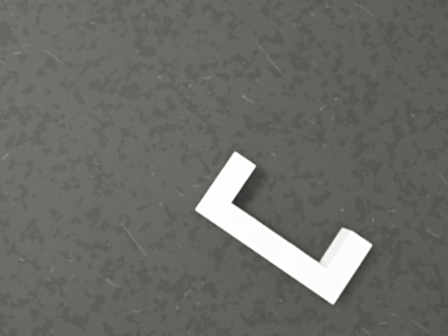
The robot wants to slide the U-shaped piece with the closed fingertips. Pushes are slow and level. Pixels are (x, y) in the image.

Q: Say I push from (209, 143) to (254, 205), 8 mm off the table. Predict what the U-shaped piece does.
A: It slides along with almost no turn.
